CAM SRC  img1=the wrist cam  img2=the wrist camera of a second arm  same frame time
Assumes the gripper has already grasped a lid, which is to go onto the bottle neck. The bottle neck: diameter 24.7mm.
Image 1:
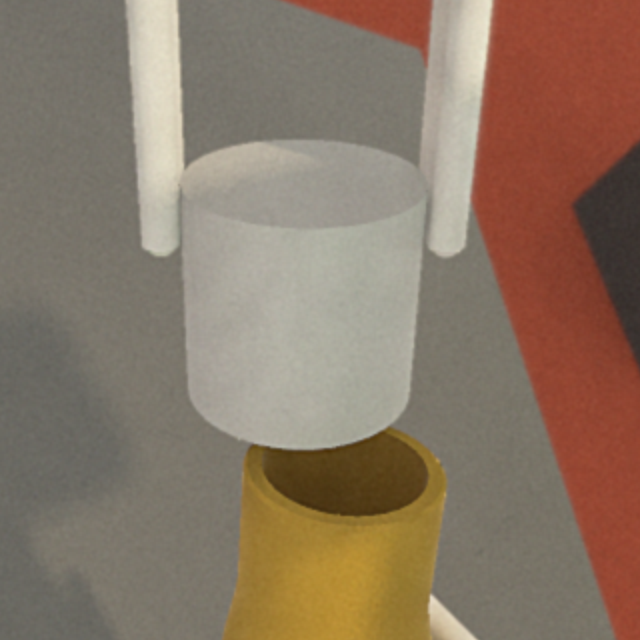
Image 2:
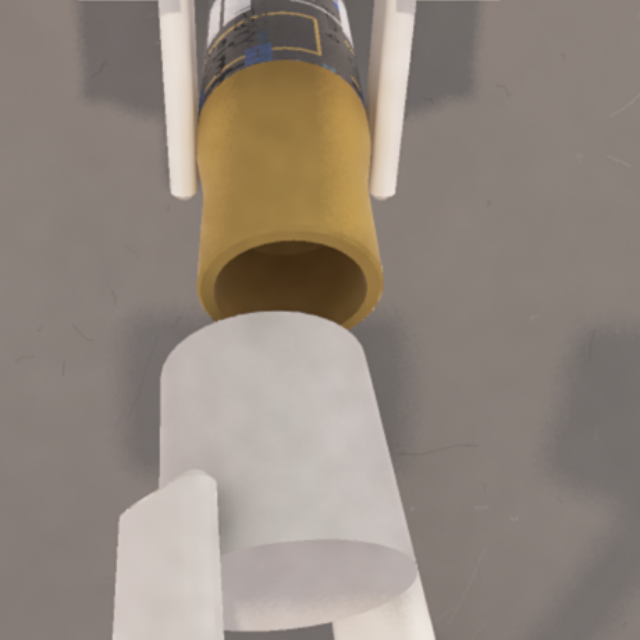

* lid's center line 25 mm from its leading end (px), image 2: (285, 561)
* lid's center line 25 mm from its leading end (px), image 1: (302, 204)
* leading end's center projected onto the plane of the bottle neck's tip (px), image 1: (296, 418)
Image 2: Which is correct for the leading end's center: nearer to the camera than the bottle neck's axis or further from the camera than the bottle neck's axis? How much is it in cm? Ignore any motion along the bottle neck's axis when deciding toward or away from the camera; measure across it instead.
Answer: further, 1.2 cm
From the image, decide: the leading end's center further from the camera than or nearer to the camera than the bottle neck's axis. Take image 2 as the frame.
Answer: further
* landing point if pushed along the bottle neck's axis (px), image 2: (263, 344)
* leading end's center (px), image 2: (263, 374)
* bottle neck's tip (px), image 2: (290, 293)
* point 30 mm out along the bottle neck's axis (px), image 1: (367, 232)
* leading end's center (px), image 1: (298, 384)
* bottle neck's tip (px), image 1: (344, 466)
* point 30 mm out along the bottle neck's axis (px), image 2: (301, 524)
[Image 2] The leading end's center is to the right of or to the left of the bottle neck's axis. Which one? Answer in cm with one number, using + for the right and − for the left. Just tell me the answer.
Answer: -0.4
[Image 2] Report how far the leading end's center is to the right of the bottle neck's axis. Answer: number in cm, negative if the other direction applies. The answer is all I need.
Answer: -0.4
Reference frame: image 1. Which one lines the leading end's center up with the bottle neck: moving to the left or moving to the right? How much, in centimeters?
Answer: right, 0.7 cm
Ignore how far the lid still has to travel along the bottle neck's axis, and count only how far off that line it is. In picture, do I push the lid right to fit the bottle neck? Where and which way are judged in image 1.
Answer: Yes
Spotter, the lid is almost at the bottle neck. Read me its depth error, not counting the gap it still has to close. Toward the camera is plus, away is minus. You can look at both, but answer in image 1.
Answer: -10 mm
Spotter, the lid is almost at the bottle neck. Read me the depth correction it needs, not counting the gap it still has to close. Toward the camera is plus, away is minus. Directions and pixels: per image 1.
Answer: +10 mm
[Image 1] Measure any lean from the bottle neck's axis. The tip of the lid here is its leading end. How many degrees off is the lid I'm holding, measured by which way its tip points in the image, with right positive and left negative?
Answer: 2.2°
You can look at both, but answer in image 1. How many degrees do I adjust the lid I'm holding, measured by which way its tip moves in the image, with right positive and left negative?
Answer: -2.2°
